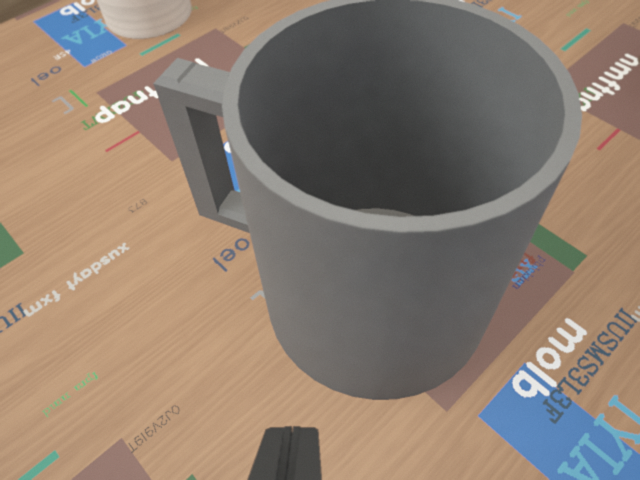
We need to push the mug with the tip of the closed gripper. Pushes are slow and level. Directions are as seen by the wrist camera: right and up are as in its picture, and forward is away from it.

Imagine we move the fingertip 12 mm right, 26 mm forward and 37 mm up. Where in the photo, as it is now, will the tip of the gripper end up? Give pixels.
(344, 260)

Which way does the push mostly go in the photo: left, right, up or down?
up

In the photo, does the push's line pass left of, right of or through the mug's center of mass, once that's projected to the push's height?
Through it

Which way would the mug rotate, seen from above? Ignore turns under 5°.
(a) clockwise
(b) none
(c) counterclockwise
b

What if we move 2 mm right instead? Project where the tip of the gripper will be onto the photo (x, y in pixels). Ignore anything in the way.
(300, 436)

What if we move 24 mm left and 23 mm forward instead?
(206, 403)
